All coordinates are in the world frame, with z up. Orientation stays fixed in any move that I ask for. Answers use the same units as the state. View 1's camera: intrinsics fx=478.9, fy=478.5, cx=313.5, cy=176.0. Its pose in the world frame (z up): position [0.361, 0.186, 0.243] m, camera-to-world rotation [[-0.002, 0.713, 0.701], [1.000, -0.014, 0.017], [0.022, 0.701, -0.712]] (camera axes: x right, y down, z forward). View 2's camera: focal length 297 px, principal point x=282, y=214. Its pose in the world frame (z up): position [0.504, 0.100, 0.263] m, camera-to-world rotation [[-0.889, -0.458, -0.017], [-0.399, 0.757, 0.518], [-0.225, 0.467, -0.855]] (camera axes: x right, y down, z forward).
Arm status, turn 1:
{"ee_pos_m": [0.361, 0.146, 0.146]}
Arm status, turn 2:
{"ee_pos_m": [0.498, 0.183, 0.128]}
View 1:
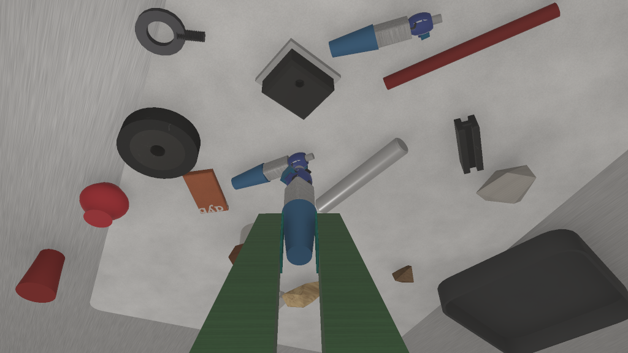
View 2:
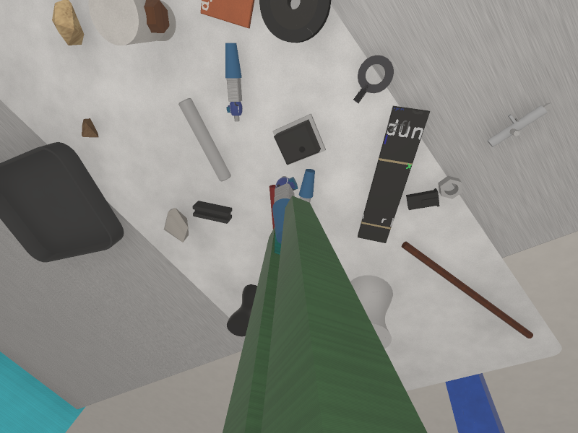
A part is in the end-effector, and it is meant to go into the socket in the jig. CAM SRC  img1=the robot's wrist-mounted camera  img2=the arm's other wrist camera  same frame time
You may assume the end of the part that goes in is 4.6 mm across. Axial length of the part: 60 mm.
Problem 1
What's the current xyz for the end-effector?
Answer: [0.498, 0.183, 0.128]

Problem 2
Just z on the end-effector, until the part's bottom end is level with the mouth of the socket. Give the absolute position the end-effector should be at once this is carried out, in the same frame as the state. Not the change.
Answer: [0.498, 0.183, 0.059]

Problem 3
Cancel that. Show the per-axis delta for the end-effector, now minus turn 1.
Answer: [0.137, 0.037, -0.018]
